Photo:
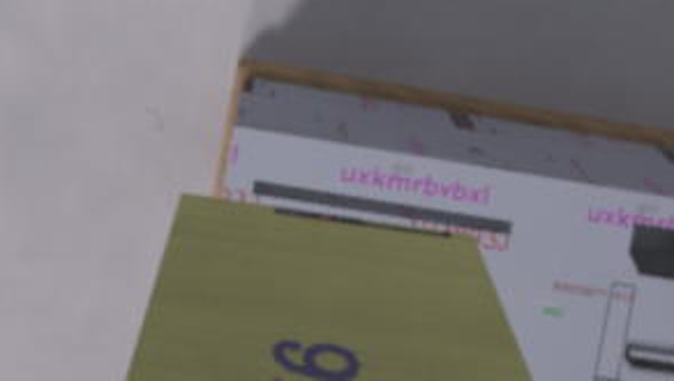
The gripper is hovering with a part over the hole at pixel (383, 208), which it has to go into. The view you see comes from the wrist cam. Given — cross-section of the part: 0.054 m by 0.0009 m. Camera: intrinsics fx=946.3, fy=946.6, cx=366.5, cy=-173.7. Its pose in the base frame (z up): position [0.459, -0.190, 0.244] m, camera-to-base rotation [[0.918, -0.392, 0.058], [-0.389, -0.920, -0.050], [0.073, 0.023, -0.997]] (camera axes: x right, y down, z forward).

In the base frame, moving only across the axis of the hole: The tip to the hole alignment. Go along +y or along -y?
-y

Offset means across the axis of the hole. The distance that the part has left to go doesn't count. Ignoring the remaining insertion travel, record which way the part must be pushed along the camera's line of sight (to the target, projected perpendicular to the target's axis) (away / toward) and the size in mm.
Away, 12.3 mm

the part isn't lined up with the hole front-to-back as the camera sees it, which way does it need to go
back, away from the camera

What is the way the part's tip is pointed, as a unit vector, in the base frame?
[0.00, 0.00, -1.00]

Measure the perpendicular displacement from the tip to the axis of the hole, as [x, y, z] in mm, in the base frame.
[7.4, -14.7, 0.0]

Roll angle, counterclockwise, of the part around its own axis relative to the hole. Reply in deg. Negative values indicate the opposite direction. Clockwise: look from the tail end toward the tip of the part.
1

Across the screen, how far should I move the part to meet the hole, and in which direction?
10.9 mm to the right

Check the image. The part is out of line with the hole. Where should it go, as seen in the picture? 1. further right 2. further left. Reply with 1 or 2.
1
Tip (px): x=328, y=215
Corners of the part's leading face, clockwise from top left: x=189, y=193, x=466, y=233, x=465, y=238, x=188, y=198
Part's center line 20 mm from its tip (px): x=332, y=269
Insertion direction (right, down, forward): [-0.07, -0.02, 1.00]
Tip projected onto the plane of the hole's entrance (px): x=324, y=160
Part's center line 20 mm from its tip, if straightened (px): x=332, y=269
